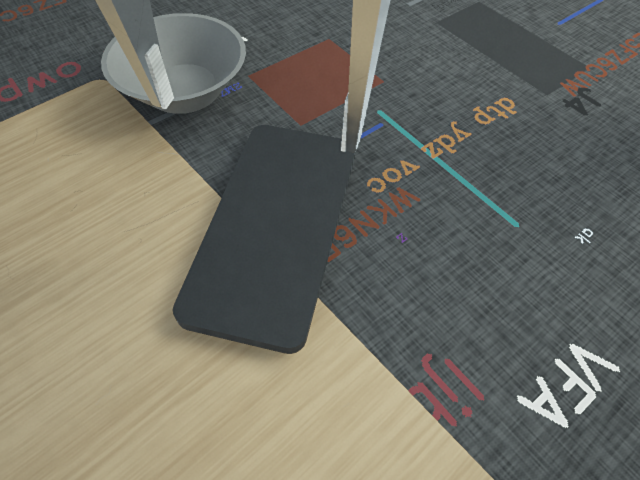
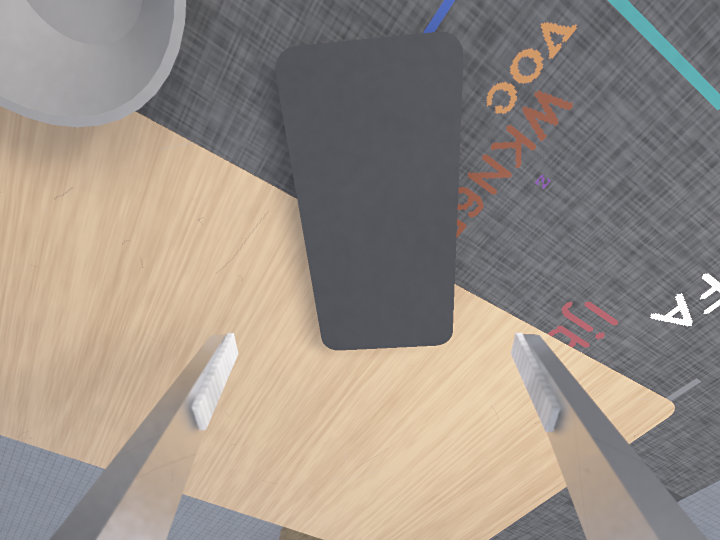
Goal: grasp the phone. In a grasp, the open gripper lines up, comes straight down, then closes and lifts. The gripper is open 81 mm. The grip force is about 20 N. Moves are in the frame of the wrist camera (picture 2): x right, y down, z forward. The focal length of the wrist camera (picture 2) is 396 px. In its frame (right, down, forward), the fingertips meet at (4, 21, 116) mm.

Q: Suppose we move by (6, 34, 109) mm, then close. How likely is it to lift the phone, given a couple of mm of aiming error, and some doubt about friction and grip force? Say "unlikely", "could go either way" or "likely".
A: unlikely
